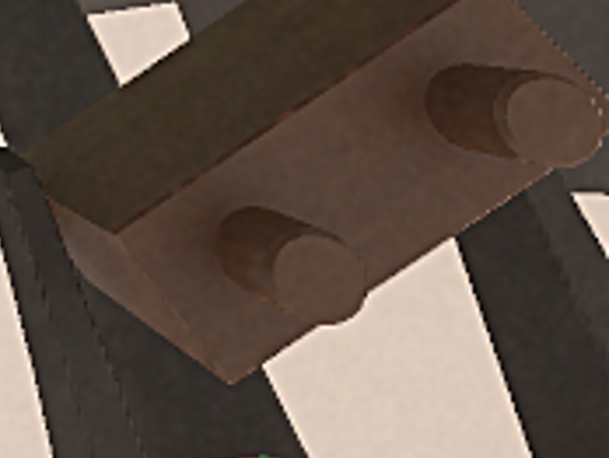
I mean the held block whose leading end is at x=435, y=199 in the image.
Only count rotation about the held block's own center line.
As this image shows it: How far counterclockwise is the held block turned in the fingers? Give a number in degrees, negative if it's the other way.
19
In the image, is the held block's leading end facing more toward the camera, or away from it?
toward
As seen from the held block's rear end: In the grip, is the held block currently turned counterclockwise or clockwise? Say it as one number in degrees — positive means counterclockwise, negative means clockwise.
-19
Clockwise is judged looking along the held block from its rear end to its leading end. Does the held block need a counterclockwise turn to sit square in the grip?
yes
